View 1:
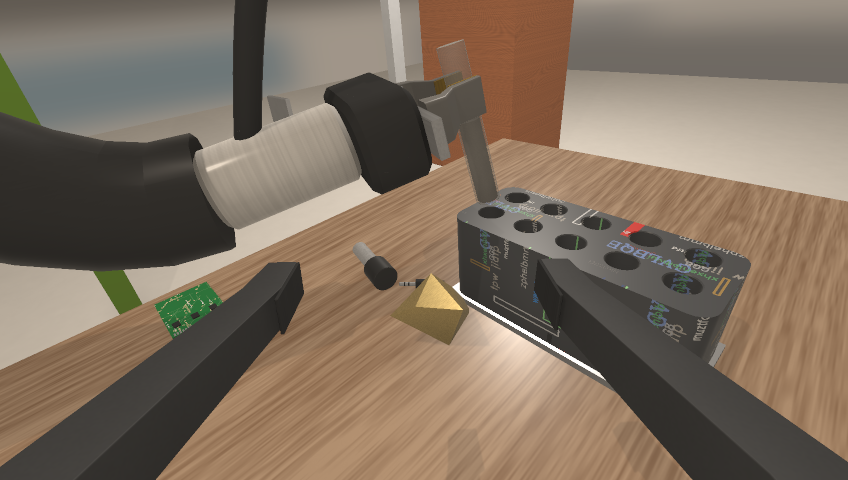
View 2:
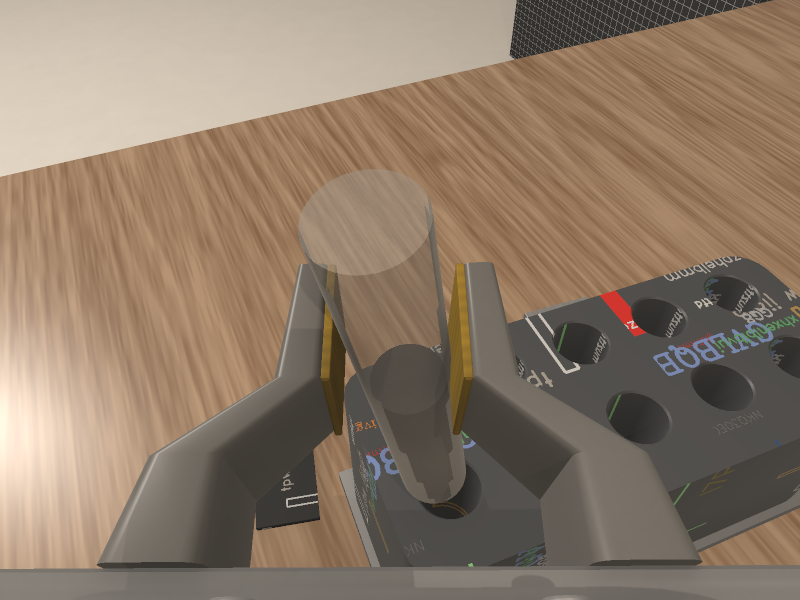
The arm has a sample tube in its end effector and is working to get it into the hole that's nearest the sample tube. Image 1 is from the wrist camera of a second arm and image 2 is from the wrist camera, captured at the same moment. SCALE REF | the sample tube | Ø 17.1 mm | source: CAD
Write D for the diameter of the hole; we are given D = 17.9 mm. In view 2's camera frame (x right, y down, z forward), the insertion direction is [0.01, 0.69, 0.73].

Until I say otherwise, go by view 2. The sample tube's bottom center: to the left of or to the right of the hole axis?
Left
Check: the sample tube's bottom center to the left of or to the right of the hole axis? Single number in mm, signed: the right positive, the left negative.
-4.6
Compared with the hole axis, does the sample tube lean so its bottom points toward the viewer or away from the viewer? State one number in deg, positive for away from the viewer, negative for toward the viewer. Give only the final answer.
+12
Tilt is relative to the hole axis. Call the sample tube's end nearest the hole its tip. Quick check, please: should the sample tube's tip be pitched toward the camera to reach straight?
Yes
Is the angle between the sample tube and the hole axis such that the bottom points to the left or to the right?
Right
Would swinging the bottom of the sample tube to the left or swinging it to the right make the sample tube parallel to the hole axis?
Left
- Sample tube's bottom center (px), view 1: (488, 199)
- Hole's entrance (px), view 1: (491, 212)
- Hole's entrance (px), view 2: (449, 486)
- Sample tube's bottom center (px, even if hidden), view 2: (433, 471)
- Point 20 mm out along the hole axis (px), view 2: (453, 449)
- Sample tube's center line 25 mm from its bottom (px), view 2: (424, 439)
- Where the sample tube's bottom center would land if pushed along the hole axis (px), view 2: (432, 486)
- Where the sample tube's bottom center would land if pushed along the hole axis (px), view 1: (488, 209)
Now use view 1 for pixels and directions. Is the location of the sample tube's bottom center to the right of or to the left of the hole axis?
Left
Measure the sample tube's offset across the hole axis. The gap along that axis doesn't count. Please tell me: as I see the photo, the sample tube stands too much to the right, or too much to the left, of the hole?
Too much to the left
